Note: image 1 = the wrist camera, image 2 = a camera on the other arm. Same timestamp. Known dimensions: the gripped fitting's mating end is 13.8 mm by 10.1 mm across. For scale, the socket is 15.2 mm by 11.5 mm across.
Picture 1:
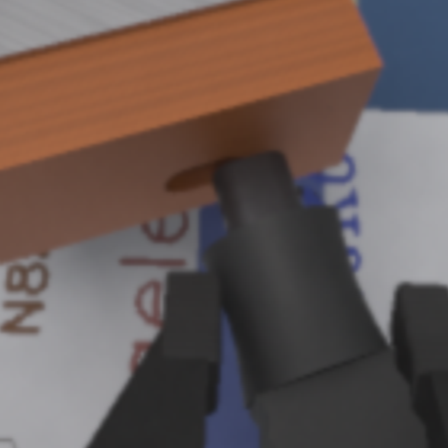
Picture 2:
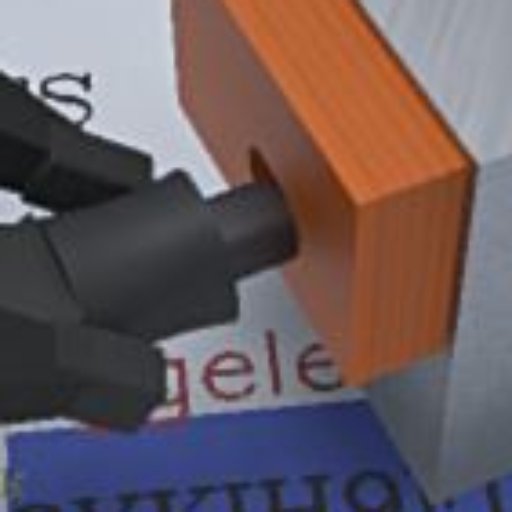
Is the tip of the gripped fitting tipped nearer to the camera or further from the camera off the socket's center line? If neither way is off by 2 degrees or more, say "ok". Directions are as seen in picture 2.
ok

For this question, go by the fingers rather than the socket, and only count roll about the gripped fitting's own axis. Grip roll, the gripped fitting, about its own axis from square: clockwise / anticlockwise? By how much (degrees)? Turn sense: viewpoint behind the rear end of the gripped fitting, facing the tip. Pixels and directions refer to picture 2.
clockwise, 1 degree

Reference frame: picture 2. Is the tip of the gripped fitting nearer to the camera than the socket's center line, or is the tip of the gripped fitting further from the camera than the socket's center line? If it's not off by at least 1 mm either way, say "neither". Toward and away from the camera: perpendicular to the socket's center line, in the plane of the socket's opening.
nearer

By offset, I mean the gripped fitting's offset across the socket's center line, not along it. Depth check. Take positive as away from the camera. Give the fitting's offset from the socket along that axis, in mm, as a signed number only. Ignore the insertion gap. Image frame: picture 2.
-6.1

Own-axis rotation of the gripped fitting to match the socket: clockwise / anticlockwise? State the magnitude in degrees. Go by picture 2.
0 degrees

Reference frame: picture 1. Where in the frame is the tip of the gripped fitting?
[247, 166]

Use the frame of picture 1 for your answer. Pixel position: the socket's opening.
[205, 174]

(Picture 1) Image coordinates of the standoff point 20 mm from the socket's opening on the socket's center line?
[239, 288]

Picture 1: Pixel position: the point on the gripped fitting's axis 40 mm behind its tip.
[329, 410]

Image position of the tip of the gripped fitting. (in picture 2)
[281, 217]

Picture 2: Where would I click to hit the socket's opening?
[268, 190]

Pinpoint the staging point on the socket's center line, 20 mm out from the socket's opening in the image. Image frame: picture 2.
[151, 232]

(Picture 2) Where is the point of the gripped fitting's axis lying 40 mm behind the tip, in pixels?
[36, 307]

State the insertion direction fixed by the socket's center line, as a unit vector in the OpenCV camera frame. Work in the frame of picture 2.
[0.90, -0.34, 0.27]

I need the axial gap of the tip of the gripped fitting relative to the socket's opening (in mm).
1.3 mm

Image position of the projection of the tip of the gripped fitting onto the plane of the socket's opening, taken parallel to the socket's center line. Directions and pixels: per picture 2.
[289, 214]

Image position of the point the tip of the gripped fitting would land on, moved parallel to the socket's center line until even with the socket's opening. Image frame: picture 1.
[245, 159]

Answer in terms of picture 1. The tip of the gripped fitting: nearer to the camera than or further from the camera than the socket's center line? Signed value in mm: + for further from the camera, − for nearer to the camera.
-0.7
